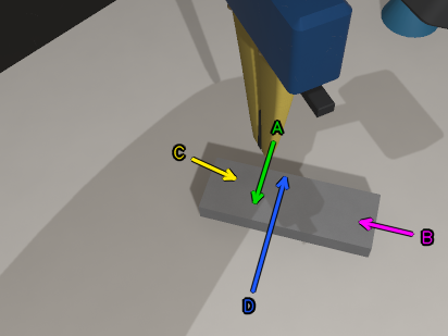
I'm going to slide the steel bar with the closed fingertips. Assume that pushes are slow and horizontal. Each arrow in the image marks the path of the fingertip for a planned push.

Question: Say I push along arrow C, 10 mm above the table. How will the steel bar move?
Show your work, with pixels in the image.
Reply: The push goes from (193, 159) to (234, 178).
In the image, it goes mostly right.
The center of mass is at (289, 205).
The push's line passes through the center of mass.
Pushing right, through the center of mass, slides it with almost no turn.
Answer: It slides along with almost no turn.
